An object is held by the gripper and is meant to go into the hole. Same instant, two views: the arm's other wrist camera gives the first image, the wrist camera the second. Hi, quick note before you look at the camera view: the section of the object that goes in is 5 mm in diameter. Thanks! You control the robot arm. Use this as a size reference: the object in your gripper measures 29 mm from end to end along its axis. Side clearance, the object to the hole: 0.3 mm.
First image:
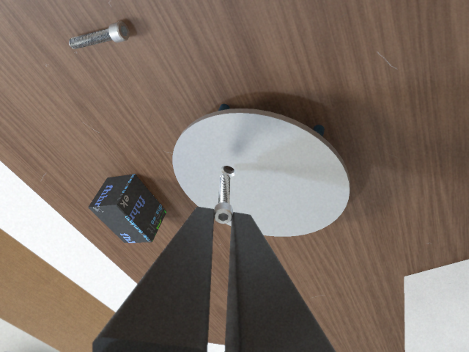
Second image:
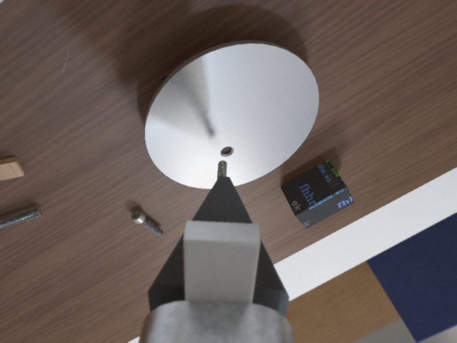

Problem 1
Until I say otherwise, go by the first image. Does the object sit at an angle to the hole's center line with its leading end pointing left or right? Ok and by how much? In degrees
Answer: Left, 10 degrees
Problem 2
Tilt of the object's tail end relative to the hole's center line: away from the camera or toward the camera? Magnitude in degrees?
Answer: Toward, 20 degrees
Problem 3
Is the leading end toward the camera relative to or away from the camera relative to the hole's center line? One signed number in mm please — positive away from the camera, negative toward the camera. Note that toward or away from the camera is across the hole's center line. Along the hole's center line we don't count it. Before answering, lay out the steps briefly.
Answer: The first image: leading end at (225, 177), hole at (228, 171)
The second image: leading end at (222, 164), hole at (227, 151)
Let g be the gap along the axis, d the offset away from the first image's camera, and s the offset to the right in the first image
s ≈ -0.3 mm
In the first image it looks 3.4 mm out along the axis: 0.77 g + 0.64 d = 3.4
In the second image it looks -4.4 mm across the axis (right is positive): 0.89 d + 0.45 s = -4.4
Solving: g = 8.4 mm, d = -4.8 mm
Answer: -4.8
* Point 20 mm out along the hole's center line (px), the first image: (216, 202)
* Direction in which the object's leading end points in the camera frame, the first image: [0.01, -0.56, 0.83]
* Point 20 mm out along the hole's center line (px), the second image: (238, 179)
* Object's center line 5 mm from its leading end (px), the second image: (222, 169)
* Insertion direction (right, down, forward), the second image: [-0.29, -0.70, 0.65]
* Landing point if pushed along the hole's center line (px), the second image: (218, 152)
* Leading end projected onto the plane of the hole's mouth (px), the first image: (229, 165)
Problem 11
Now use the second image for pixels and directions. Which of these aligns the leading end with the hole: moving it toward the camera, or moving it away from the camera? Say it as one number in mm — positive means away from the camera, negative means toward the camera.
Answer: 1.8
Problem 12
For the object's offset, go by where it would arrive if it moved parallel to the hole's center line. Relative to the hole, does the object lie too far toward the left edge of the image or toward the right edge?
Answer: It lies too far toward the left edge.
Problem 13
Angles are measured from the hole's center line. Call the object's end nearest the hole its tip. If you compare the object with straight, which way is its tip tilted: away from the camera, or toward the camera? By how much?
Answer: Away from the camera, 18 degrees
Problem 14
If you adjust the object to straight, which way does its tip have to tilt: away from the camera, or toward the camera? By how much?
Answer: Toward the camera, 18 degrees
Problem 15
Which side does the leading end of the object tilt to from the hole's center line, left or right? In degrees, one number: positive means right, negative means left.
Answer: 13
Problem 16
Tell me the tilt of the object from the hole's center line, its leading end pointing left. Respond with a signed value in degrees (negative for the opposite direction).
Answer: -13
